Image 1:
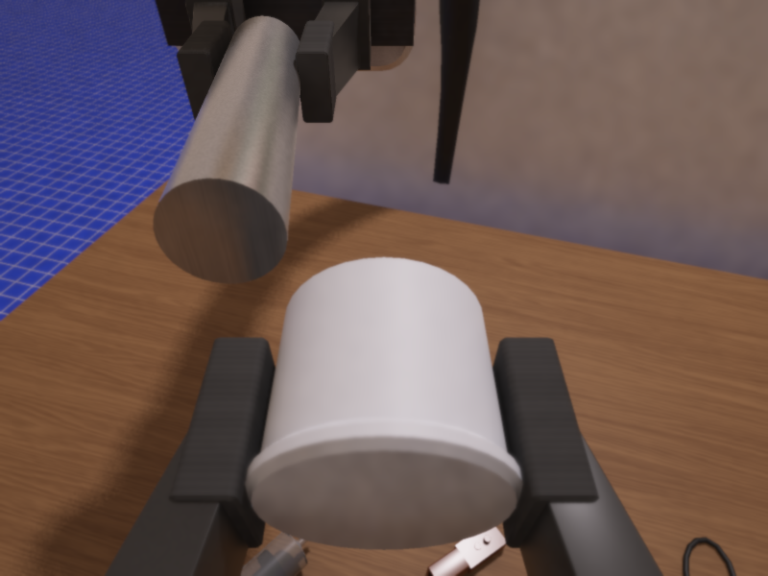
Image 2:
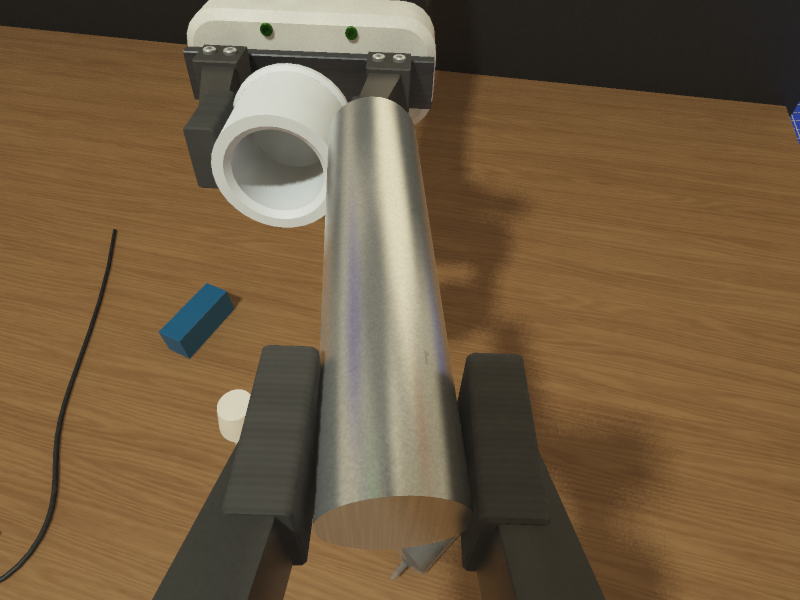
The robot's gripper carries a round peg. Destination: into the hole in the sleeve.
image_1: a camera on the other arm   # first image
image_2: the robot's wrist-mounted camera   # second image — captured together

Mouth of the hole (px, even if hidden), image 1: (384, 329)
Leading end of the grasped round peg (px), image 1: (221, 235)
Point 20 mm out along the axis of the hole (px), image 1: (383, 261)
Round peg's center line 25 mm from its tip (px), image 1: (238, 169)
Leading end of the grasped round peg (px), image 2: (372, 137)
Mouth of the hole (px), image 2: (276, 175)
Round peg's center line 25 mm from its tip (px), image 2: (375, 193)
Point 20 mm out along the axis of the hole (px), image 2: (263, 213)
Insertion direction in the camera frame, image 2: [0.02, -0.70, 0.71]
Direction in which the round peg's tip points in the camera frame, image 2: [-0.07, -0.76, 0.65]
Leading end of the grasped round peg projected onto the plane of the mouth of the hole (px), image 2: (373, 124)
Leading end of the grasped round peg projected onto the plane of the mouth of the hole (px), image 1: (212, 264)

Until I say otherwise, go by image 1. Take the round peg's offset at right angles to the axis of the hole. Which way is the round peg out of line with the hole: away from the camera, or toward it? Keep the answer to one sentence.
It is out of line toward the camera.

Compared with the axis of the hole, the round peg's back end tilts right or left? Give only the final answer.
Left

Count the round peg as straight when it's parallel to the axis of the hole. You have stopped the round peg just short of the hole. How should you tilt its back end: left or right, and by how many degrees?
Right, 4.0°

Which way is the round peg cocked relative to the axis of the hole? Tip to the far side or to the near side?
Near side

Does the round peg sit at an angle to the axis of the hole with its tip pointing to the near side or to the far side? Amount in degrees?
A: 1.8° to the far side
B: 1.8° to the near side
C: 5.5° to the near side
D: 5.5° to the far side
C

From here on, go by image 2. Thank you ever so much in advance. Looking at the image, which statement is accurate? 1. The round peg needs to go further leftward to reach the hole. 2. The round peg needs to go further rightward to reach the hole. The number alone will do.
1

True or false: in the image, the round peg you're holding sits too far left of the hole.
False
